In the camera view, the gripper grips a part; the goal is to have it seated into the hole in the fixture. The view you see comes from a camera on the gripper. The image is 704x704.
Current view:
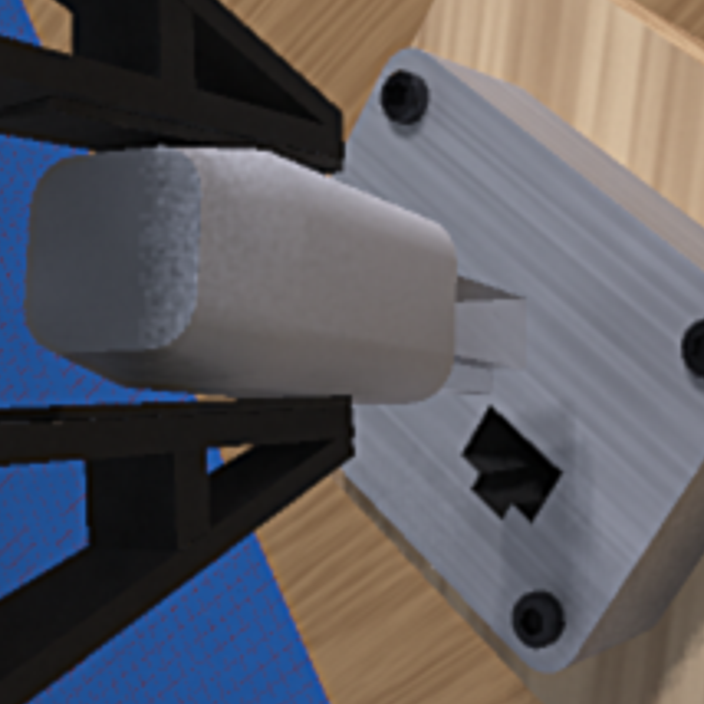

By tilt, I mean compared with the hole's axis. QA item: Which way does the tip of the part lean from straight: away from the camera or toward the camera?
The tip leans 12° away from the camera.
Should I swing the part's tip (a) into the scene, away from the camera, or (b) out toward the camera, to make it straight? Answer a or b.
b
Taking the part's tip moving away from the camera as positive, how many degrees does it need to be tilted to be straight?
-12°
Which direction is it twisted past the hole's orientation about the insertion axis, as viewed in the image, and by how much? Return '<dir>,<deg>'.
counterclockwise,39
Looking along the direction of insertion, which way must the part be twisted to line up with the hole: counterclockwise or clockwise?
clockwise
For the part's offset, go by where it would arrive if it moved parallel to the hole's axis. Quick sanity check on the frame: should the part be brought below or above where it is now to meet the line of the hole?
Below
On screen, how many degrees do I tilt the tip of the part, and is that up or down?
5°, up
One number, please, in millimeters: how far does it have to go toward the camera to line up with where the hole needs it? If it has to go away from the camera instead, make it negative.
-7 mm
